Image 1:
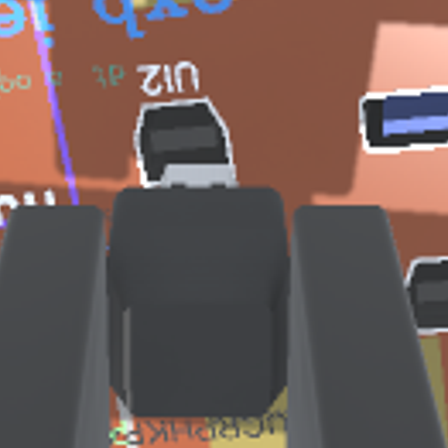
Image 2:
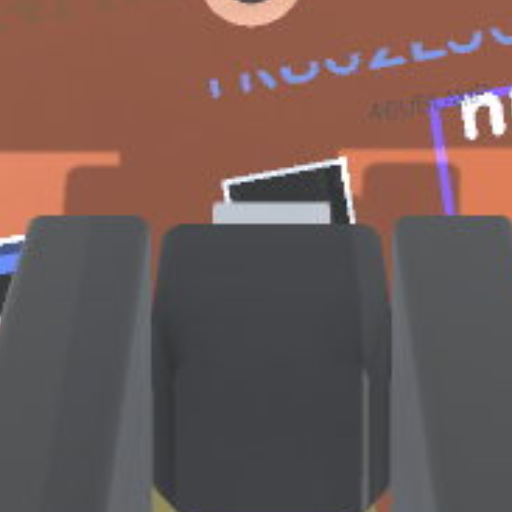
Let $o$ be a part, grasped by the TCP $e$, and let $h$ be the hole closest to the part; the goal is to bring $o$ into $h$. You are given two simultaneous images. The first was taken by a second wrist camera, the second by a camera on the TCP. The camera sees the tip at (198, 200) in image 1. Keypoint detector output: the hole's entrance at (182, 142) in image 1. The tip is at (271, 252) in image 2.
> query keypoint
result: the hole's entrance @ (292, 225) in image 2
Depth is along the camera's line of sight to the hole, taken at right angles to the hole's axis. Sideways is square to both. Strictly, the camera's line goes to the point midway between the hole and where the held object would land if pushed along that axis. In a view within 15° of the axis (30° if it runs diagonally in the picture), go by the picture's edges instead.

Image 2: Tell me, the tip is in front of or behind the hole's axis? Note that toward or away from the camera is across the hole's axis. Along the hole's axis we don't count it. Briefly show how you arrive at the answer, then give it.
Image 2: tip at (271, 252), hole at (292, 225)
Image 1: tip at (198, 200), hole at (182, 142)
Let g be the gap along the axis, d the offset away from image 2's camera, and s the offset to the right in image 2
s ≈ -2.2 mm
In image 2 it looks 1.0 mm out along the axis: 0.28 g + 0.96 d + 0.02 s = 1.0
In image 1 it looks 4.6 mm out along the axis: 0.43 g - 0.67 d + 0.6 s = 4.6
Solving: g = 10.6 mm, d = -2.0 mm
Answer: In front
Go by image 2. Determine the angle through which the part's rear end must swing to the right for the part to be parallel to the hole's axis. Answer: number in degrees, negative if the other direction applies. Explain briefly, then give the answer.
Tip at (271, 252)
30 mm back along its center line: (271, 429)
If it were straight, that would be at (334, 389)
The difference has a component of 74.5 px to the left
At about 17.42 px/mm, that's 74.5 / 17.42 = 4.3 mm
Its rear end leans asin(4.3 / 30) = 8° that way, so its tip points to the right
Answer: 8
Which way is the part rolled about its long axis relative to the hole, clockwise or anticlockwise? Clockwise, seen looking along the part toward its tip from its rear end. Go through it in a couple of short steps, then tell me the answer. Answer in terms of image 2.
Across its tip, its midline runs from (213, 252) to (328, 252)
Matched to the hole, that would run from (214, 260) to (328, 243)
So it's rolled about 9° clockwise
Answer: Clockwise
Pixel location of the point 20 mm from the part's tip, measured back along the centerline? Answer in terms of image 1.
(198, 293)
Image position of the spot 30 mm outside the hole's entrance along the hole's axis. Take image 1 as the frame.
(134, 294)
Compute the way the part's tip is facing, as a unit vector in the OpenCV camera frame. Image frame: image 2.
[0.00, -0.16, 0.99]
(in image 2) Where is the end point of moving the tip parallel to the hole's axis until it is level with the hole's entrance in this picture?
(253, 214)
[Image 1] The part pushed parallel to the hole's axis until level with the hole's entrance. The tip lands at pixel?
(211, 152)
